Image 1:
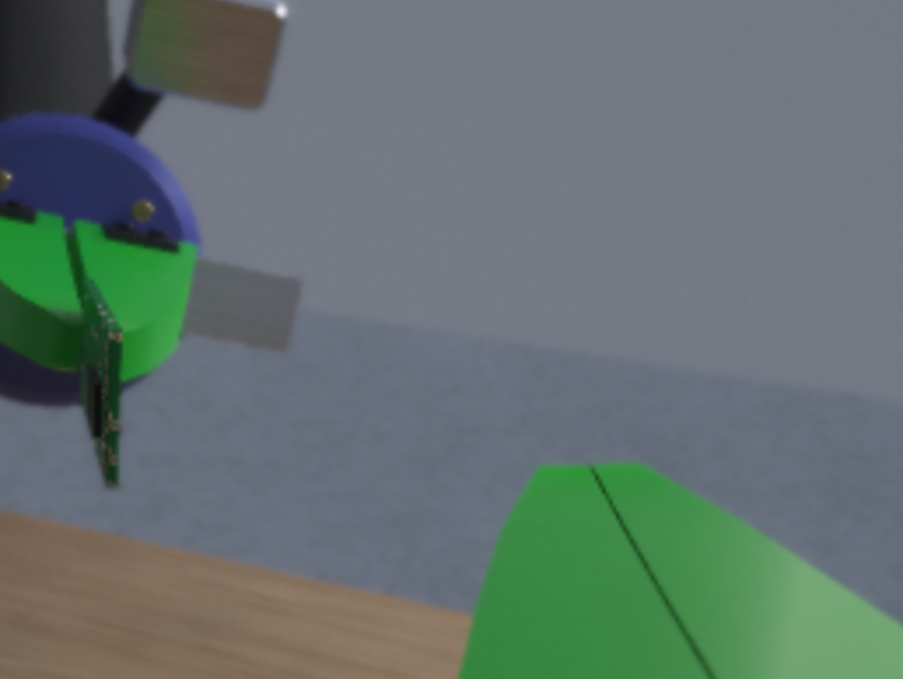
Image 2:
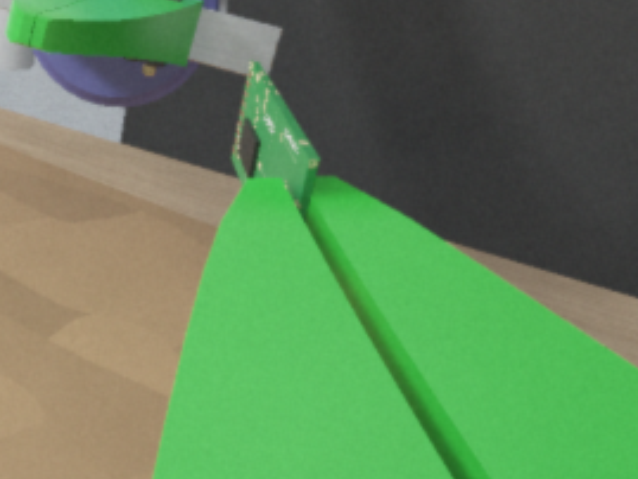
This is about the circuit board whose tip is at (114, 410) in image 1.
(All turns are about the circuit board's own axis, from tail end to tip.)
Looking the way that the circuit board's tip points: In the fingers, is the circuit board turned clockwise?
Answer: yes

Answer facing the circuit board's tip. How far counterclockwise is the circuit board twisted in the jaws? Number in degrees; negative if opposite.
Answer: 9.8

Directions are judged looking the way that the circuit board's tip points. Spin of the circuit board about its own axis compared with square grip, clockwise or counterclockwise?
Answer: clockwise

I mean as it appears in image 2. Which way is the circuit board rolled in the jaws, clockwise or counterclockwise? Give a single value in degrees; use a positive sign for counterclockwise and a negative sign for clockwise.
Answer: -9.8
